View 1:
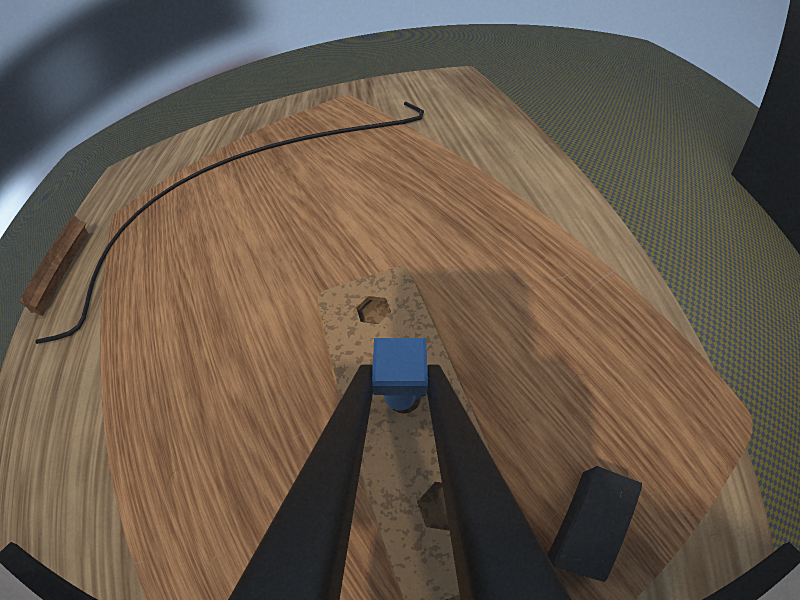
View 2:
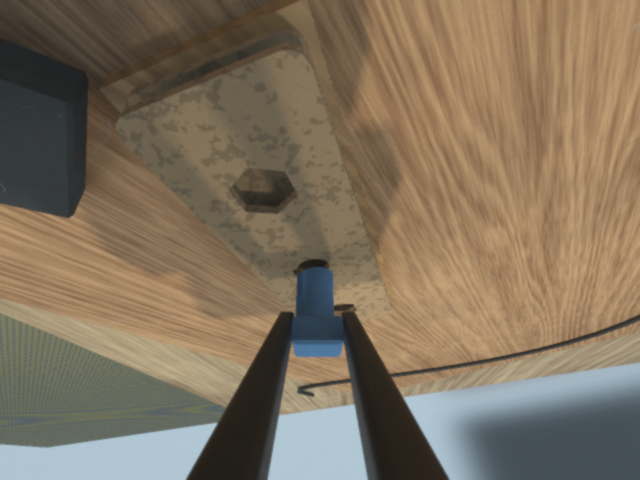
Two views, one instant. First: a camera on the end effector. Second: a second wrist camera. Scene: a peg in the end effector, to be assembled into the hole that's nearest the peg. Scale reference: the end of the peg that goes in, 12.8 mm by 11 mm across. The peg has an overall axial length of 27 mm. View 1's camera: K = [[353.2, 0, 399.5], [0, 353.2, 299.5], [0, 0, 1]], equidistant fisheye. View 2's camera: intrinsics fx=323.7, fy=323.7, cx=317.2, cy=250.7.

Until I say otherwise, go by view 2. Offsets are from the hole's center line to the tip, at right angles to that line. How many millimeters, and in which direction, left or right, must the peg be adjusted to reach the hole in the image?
1.2 mm, left
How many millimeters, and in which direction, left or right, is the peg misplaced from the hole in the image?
1.2 mm, right
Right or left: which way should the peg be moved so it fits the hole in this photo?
left
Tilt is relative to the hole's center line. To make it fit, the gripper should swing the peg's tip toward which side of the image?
Left
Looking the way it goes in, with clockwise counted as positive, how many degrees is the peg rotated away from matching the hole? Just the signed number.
+18
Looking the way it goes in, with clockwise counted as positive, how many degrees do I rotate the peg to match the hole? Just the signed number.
-18
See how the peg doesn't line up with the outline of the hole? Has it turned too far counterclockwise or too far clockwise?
clockwise
